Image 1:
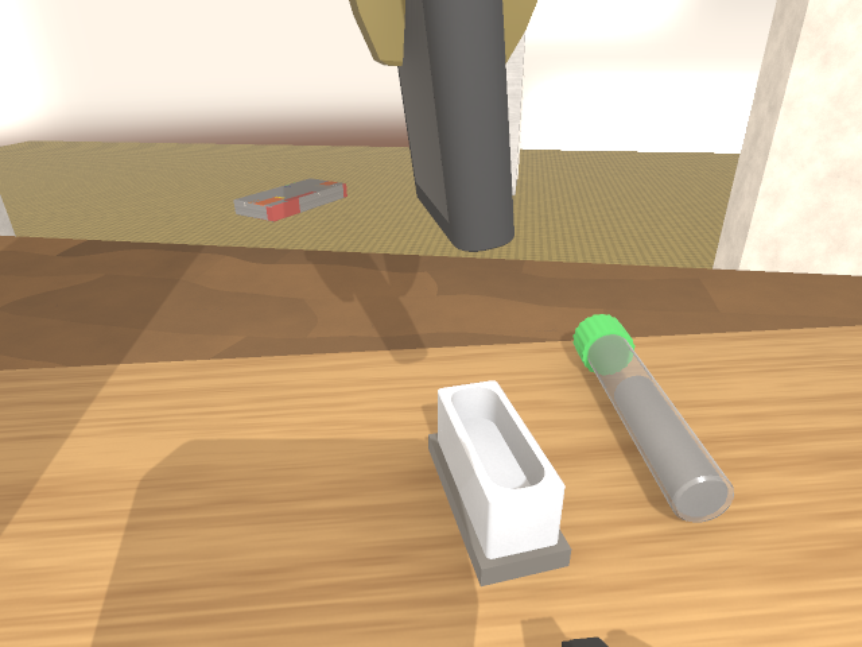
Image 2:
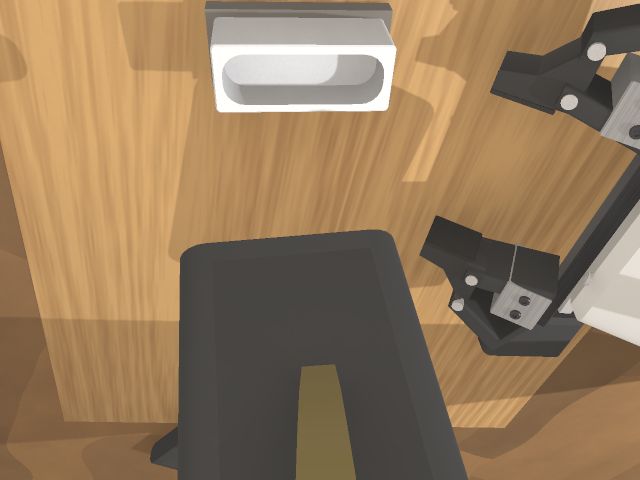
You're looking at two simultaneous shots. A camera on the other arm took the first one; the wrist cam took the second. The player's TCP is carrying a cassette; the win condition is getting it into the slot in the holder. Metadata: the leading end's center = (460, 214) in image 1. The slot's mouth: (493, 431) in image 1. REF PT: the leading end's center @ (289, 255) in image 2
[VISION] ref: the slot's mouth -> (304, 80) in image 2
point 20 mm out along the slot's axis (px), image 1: (496, 371)
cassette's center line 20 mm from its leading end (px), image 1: (451, 129)
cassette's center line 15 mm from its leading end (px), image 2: (298, 317)
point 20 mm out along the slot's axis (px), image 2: (309, 116)
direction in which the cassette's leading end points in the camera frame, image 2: [-0.15, -0.77, 0.62]
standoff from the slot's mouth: 61.3 mm
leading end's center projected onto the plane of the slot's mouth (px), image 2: (278, 107)
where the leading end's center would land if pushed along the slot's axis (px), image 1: (457, 421)
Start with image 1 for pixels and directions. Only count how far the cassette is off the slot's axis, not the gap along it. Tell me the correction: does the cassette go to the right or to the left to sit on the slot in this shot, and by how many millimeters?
To the right, 10.4 millimeters
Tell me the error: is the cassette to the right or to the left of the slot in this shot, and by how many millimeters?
To the left, 10.4 millimeters
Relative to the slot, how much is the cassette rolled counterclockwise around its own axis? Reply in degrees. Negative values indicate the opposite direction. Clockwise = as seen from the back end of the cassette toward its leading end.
0
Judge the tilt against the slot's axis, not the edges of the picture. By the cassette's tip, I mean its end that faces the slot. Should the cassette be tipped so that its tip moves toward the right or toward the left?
Its tip should move toward the left.
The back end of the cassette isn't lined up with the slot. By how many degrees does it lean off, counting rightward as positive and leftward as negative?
-6°
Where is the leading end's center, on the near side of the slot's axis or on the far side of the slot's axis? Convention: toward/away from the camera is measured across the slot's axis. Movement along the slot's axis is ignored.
far side
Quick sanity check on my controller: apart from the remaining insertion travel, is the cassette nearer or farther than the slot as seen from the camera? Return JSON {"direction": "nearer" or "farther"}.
{"direction": "farther"}
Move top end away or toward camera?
away
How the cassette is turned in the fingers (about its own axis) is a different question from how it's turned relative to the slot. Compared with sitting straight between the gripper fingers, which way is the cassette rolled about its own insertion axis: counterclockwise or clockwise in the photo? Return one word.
clockwise
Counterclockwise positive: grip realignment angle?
+4°
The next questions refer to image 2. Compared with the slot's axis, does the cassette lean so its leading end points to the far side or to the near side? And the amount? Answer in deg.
8 degrees to the near side
